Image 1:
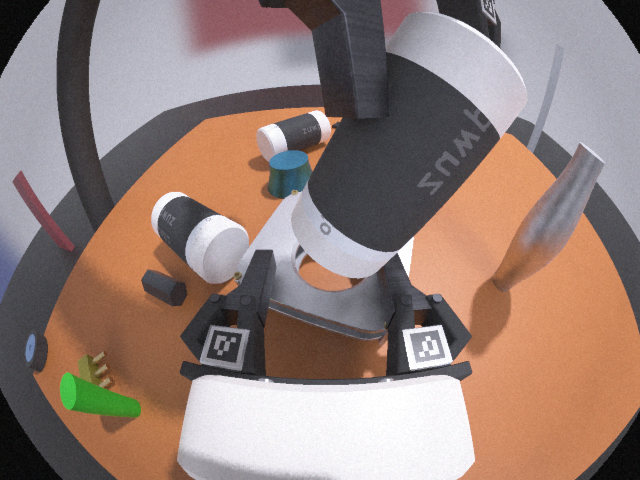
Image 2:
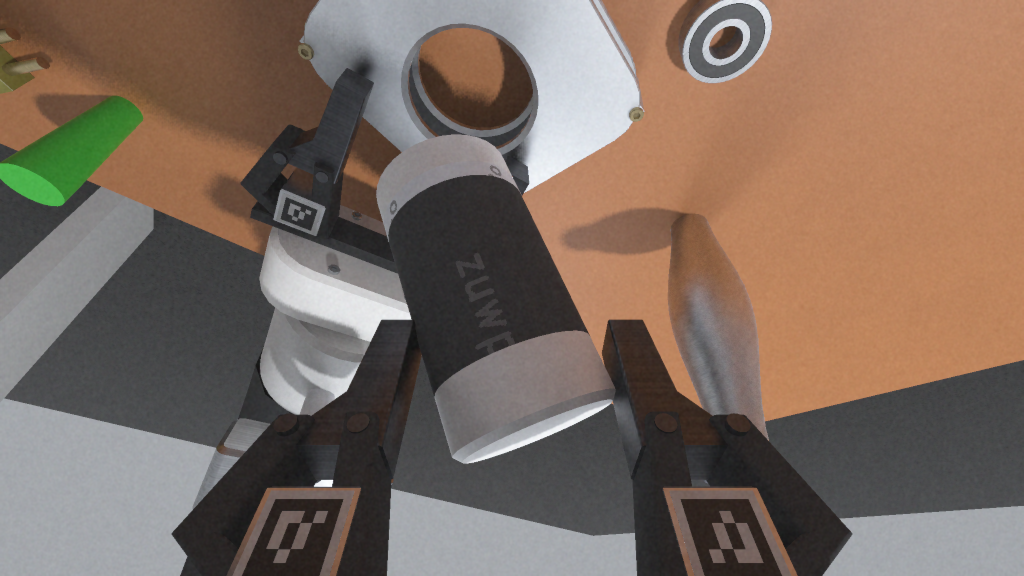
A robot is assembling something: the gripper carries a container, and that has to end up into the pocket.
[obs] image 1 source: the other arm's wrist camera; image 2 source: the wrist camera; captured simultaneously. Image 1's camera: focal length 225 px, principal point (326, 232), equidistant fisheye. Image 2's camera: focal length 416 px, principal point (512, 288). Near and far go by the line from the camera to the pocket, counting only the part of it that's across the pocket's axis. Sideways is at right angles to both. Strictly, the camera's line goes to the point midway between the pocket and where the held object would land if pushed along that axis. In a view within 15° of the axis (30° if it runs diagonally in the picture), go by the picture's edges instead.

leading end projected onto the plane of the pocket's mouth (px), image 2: (458, 131)
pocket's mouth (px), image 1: (333, 253)
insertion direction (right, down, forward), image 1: [0.03, 0.67, 0.74]
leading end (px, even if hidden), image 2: (442, 184)
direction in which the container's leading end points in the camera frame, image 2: [-0.35, -0.84, 0.41]
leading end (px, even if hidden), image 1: (338, 235)
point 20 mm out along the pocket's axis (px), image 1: (333, 231)
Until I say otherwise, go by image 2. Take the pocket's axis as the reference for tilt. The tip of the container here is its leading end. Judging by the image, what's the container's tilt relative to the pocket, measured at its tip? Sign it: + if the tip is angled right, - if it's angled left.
-28°
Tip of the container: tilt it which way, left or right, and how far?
28° to the right
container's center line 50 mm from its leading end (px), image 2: (489, 305)
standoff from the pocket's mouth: 33 mm
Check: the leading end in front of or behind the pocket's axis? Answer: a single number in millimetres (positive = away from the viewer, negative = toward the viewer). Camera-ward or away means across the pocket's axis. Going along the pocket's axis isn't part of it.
15
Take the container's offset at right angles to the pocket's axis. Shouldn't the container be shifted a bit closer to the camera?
Yes
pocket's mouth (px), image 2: (469, 100)
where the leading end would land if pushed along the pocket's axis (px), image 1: (337, 274)
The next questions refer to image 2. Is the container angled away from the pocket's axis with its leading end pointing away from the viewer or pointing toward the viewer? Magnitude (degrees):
toward, 1°
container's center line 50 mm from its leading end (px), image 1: (407, 142)
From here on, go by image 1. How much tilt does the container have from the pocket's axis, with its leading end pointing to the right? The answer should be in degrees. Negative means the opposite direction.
-28
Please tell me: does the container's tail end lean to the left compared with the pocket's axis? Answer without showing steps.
no
